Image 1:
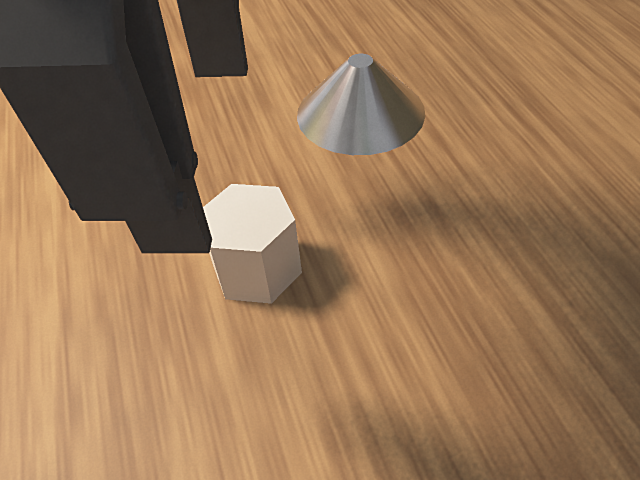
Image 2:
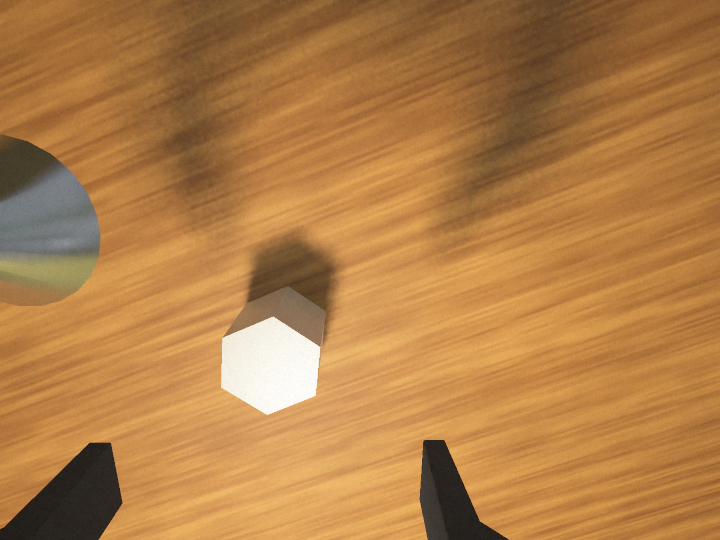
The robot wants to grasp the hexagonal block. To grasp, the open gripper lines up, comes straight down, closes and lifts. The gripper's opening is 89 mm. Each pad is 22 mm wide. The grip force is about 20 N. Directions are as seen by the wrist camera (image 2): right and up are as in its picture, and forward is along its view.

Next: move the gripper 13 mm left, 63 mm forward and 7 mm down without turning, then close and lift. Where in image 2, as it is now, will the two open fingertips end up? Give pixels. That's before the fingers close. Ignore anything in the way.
(174, 418) and (372, 417)

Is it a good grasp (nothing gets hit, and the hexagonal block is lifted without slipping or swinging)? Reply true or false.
false

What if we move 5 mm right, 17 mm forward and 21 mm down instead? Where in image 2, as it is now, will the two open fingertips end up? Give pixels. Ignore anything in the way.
(162, 511) and (428, 508)

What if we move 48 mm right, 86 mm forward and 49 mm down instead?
(315, 484) and (489, 482)
